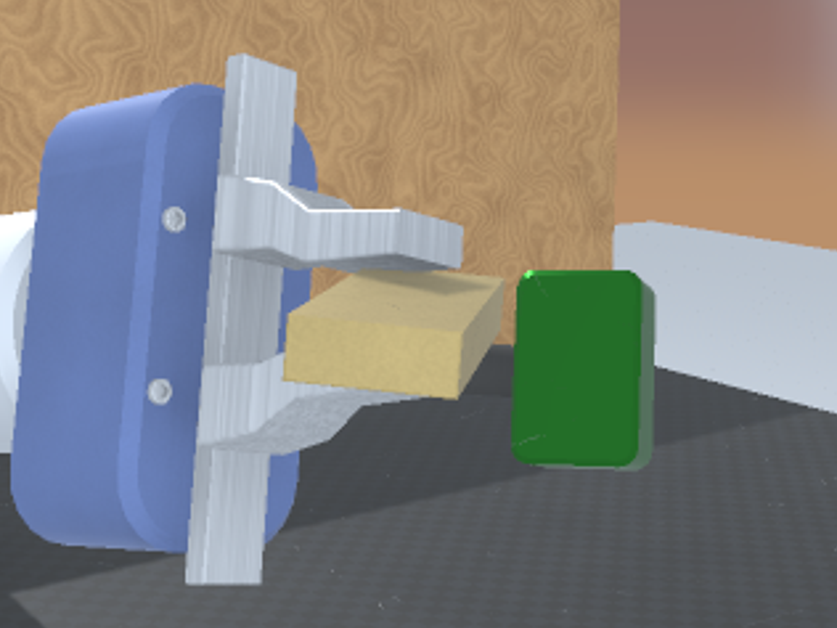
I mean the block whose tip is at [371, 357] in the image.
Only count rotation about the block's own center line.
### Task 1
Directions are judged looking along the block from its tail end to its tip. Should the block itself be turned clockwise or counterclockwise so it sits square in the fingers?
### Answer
clockwise
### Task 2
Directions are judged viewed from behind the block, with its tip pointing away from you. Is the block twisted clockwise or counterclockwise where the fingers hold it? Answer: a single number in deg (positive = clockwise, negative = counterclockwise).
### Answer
-4
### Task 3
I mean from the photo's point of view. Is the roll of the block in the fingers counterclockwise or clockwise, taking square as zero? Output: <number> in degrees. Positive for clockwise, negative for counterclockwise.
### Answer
4
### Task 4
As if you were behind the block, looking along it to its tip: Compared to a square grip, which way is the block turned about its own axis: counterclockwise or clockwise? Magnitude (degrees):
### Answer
counterclockwise, 4°
